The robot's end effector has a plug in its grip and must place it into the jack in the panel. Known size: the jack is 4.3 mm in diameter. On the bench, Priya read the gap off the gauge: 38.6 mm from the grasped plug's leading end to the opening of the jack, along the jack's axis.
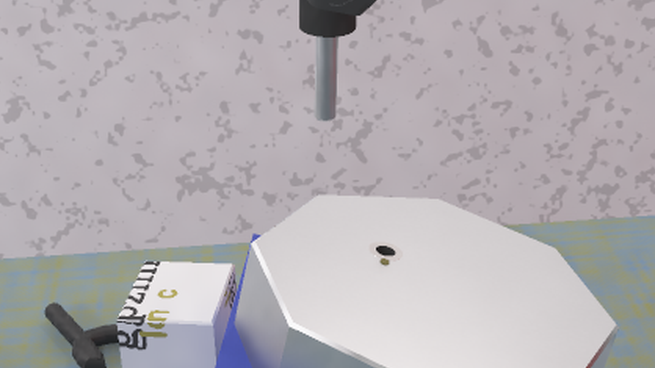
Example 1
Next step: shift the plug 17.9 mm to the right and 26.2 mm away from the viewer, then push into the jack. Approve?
No. Tilt the plug's rear end 10.2 degrees to the right, pivoting on its tip. Then make that move, and push it straight in.
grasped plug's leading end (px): [324, 118]
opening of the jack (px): [385, 251]
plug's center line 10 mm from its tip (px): [326, 68]
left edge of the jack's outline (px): [375, 248]
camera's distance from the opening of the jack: 29.4 cm
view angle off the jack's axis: 60.8 degrees
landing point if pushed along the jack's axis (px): [285, 292]
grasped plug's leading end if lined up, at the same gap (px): [429, 87]
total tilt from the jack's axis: 10.3 degrees
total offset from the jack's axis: 31.7 mm
